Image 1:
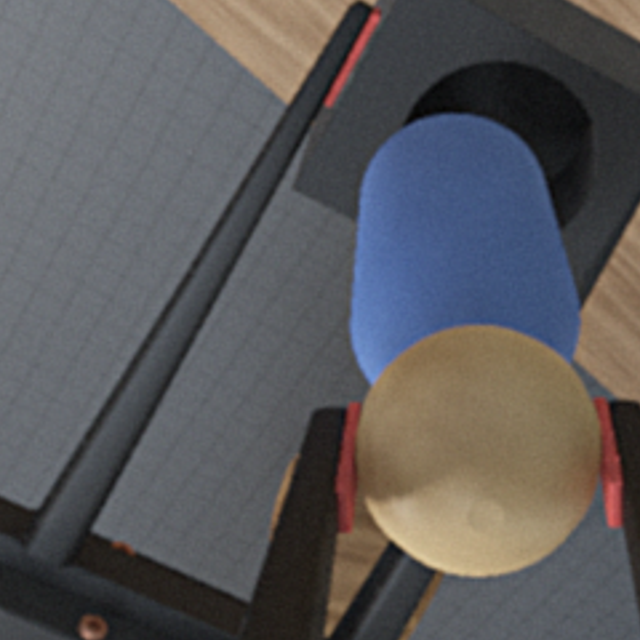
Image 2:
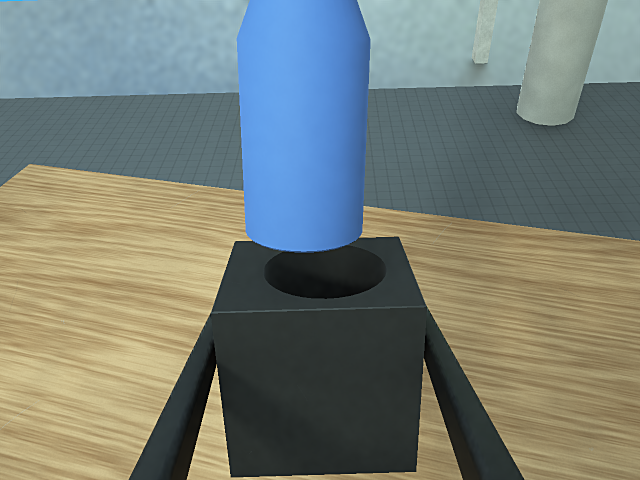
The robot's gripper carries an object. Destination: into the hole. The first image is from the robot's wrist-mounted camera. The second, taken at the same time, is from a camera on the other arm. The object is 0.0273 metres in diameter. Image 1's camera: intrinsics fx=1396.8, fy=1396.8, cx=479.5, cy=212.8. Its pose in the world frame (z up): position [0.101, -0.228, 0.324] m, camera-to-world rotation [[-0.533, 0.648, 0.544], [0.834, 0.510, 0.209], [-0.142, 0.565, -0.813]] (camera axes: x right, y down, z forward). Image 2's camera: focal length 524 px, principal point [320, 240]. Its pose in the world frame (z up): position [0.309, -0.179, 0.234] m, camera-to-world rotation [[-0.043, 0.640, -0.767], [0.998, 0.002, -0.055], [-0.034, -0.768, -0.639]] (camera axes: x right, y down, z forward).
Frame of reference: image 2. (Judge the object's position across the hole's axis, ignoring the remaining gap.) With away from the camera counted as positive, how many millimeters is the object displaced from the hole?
-5.4 mm
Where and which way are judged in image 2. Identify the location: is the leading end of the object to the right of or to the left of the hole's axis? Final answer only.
Left
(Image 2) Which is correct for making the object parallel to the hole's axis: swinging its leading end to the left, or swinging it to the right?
Right
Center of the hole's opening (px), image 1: [498, 158]
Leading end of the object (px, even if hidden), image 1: [453, 202]
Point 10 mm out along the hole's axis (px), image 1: [499, 180]
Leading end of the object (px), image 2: [304, 230]
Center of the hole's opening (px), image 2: [324, 268]
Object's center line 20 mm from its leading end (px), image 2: [304, 145]
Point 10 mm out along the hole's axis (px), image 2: [324, 231]
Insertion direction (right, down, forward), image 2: [0.02, 0.92, 0.39]
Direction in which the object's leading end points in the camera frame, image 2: [-0.01, 0.93, 0.38]
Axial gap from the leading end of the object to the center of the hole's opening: 0.0128 m
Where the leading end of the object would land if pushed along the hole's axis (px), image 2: [306, 278]
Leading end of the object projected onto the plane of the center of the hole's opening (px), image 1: [454, 173]
